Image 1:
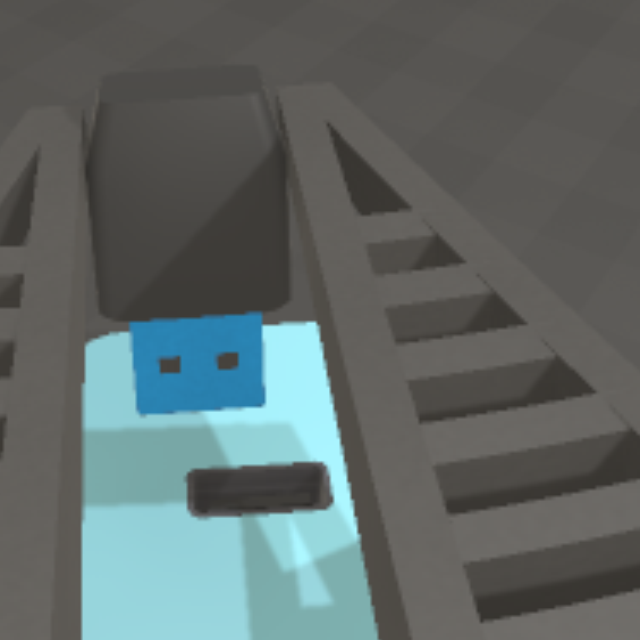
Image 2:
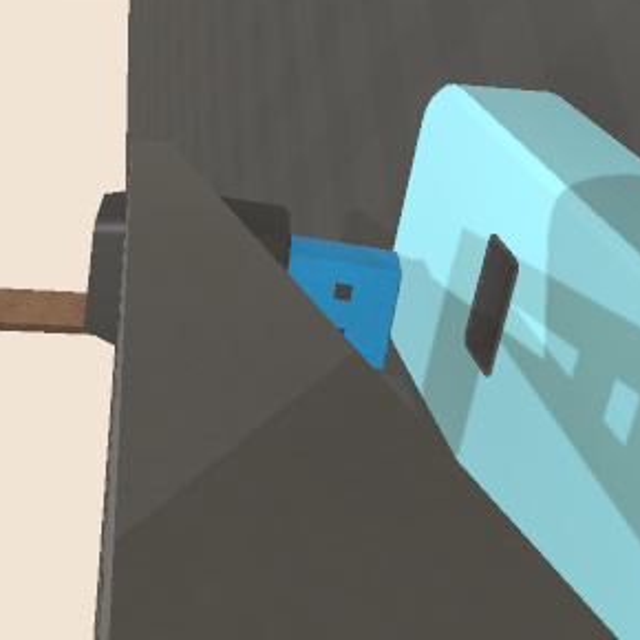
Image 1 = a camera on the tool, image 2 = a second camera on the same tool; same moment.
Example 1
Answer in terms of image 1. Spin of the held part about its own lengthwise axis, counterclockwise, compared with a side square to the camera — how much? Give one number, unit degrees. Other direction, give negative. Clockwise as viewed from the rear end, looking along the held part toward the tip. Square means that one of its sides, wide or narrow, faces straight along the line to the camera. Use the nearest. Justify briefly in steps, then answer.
Across its tip, its midline runs from (137, 403) to (263, 394)
Square to the camera, that would run from (137, 403) to (263, 395)
So it's rolled about 1° counterclockwise
So: 1

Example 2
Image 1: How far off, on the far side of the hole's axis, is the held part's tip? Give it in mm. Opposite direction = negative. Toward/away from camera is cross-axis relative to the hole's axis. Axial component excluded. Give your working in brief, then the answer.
Image 1: tip at (200, 399), hole at (259, 489)
Image 2: tip at (390, 310), hole at (490, 304)
Let g be the gap along the axis, d the offset away from image 1's camera, and s the offset to the right in image 1
s ≈ -5.6 mm
In image 1 it looks 8.7 mm out along the axis: 0.62 g + 0.78 d + 0.03 s = 8.7
In image 2 it looks 10.2 mm out along the axis: 0.88 g + 0.37 d - 0.29 s = 10.2
Solving: g = 7.5 mm, d = 5.4 mm
So: 5.4

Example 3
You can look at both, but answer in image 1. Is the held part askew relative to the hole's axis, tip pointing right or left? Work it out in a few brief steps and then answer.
Tip at (200, 399)
30 mm back along its center line: (182, 113)
If it were straight, that would be at (194, 152)
The difference has a component of 14.7 px left
At about 11.89 px/mm, that's 14.7 / 11.89 = 1.2 mm
Its rear end leans asin(1.2 / 30) = 2° that way, so its tip points right
So: right

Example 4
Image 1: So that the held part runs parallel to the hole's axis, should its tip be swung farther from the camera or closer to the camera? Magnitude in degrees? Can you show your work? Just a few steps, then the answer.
If it were straight, the held part would be seen about 43° from end-on
It's seen about 56° from end-on
Its rear end leans 56 - 43 = 13° farther from the camera, so its tip points closer to the camera
So: farther, 13 degrees
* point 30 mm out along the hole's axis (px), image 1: (264, 263)
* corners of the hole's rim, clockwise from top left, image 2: (493, 237), (516, 265), (487, 373), (466, 341)
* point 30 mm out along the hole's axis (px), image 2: (203, 289)
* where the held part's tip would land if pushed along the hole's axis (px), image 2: (456, 313)
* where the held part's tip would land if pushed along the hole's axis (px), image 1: (201, 449)
